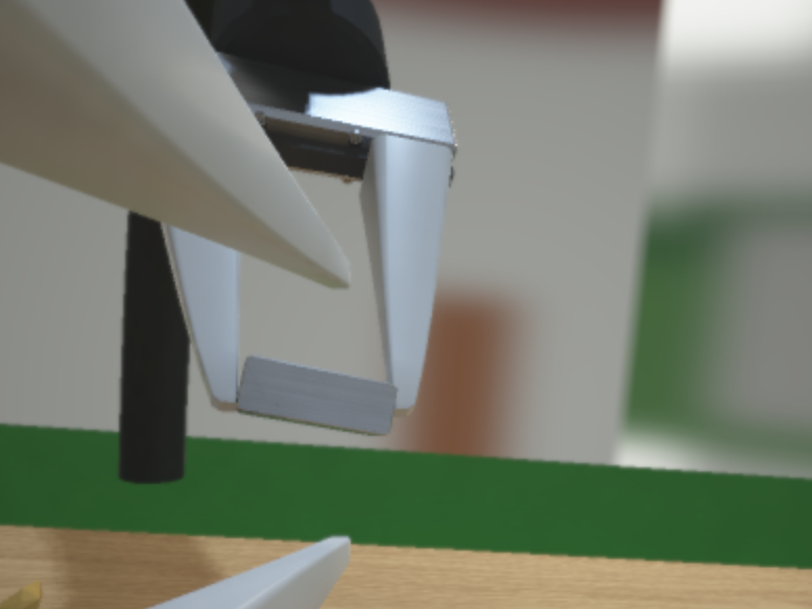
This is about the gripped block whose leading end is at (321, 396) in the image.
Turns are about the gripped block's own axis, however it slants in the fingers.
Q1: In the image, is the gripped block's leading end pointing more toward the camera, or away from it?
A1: toward
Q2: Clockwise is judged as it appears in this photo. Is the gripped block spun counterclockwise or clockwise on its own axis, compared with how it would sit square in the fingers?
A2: clockwise
